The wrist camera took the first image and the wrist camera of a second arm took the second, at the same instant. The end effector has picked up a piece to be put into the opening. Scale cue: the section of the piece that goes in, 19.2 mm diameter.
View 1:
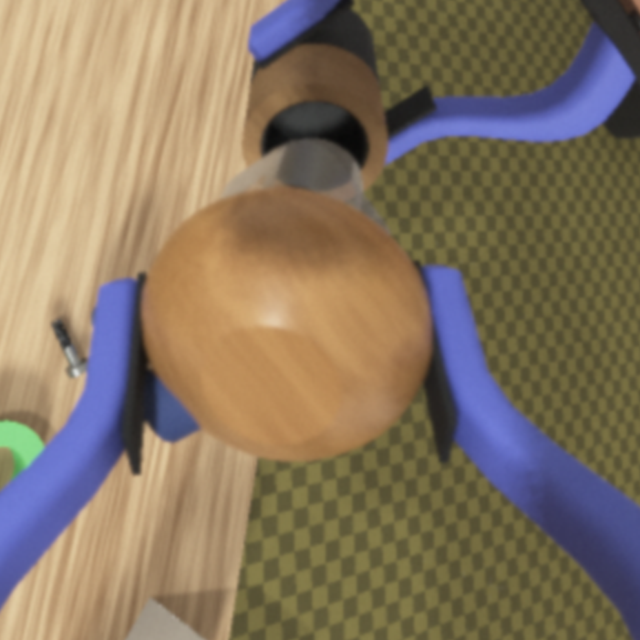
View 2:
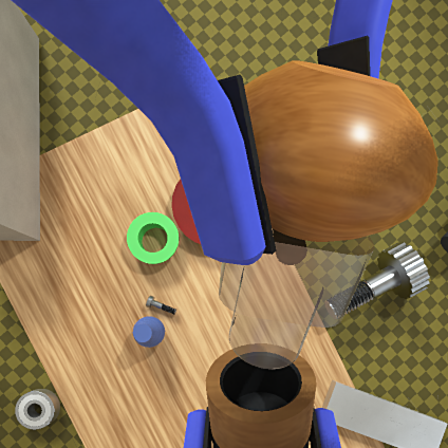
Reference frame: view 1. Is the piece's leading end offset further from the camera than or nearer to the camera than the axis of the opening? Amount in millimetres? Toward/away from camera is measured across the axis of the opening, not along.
1.0 mm nearer
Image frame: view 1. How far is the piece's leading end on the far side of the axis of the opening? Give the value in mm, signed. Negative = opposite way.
-1.0
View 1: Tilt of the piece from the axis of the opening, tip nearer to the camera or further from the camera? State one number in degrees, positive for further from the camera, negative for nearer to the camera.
11
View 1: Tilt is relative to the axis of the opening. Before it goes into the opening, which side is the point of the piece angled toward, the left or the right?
It's angled toward the right.
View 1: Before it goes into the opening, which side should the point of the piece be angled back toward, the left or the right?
It should be angled back toward the left.
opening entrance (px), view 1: (314, 147)
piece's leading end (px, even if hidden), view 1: (314, 181)
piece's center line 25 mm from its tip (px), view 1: (301, 244)
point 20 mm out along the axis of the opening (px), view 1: (314, 205)
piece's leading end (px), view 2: (263, 343)
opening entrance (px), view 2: (260, 378)
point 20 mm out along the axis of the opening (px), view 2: (260, 323)
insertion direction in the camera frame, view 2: [0.03, 0.81, 0.59]
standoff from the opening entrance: 13.7 mm
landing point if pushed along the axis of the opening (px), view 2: (263, 380)
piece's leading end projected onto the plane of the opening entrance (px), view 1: (314, 143)
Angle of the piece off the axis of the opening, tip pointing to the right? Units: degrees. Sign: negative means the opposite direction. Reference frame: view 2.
-12
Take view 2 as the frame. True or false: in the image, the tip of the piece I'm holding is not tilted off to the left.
False
